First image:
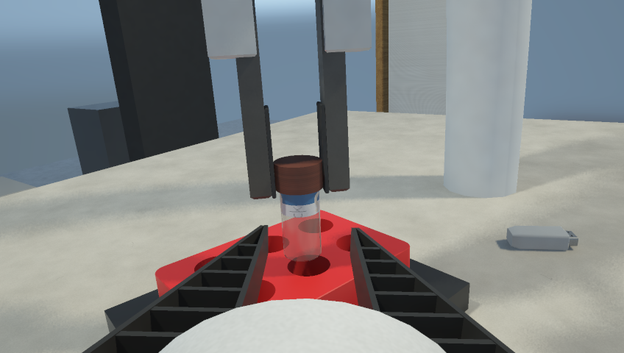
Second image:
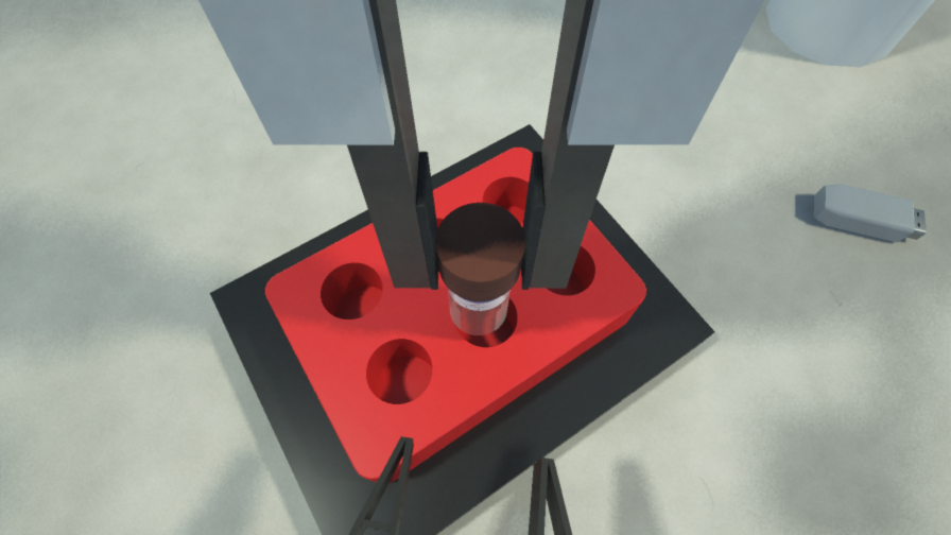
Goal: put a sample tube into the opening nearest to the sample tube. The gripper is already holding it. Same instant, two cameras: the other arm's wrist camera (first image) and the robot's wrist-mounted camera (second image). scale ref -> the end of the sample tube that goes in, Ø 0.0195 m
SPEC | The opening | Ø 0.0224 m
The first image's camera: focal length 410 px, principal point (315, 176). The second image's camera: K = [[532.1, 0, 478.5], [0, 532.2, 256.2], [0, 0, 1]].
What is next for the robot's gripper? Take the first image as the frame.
Move the sample tube 2.7 mm right. Then push it straight in.
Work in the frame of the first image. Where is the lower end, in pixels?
(302, 253)
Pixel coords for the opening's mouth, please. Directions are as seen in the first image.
(308, 265)
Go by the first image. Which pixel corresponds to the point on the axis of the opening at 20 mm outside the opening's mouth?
(306, 229)
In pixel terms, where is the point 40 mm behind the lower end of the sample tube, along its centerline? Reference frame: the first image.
(298, 179)
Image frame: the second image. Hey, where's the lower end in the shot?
(478, 309)
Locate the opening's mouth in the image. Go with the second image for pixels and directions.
(486, 316)
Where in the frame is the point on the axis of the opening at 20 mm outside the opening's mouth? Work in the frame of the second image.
(486, 295)
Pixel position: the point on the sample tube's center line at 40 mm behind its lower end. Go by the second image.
(479, 256)
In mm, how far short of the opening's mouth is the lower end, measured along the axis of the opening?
6.9 mm
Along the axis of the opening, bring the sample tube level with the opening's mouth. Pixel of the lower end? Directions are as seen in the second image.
(478, 316)
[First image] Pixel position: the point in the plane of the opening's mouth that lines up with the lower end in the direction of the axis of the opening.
(303, 265)
